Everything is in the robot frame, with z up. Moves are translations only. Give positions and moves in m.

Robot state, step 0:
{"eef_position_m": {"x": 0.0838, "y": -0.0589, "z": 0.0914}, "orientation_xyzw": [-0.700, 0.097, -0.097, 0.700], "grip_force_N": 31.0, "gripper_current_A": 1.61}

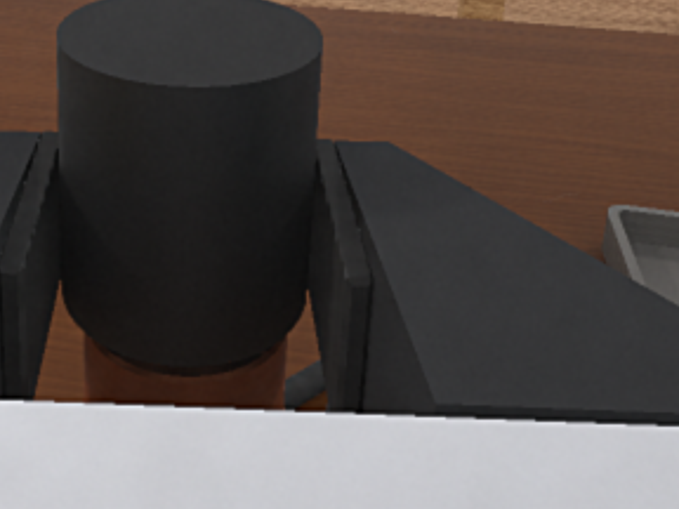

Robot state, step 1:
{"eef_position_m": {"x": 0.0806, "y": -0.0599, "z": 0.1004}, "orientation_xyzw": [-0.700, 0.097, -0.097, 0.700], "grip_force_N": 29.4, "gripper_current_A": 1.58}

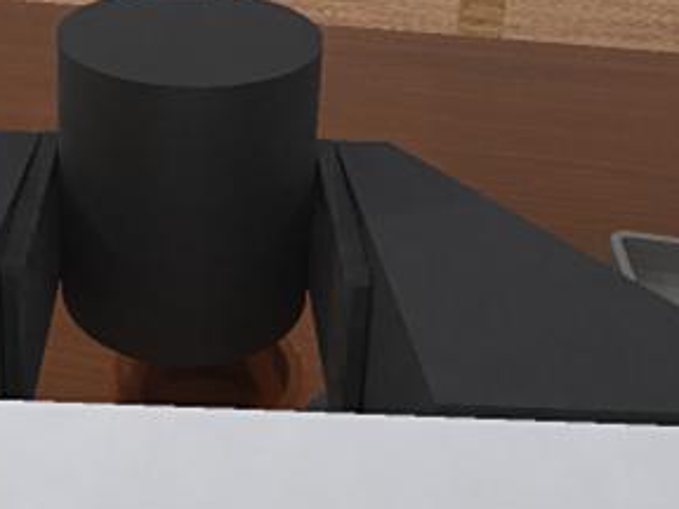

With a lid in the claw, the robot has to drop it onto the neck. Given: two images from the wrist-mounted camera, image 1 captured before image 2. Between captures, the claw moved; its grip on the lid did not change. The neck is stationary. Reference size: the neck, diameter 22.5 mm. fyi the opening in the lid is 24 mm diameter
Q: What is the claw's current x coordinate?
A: 0.0806 m
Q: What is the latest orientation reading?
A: [-0.700, 0.097, -0.097, 0.700]
